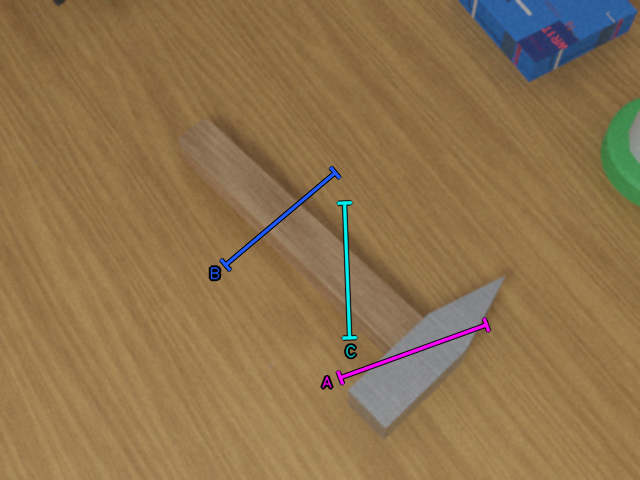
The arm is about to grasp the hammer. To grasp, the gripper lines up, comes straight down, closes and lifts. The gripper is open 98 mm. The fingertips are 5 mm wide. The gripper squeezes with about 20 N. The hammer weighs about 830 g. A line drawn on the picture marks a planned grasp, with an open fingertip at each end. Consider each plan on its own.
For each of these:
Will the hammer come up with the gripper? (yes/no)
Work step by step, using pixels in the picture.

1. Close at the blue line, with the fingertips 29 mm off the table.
Open fingertips: [225, 264] and [335, 172]
Way in: clear.
Between the pads: nothing. They close 6 mm short of it.
Answer: no

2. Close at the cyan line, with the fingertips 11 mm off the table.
Open fingertips: [344, 203] and [349, 337]
Way in: clear.
The fingers overlap it by 13 mm from their tips.
They meet a corner or a slope.
That's too steep for friction to hold.
Answer: no
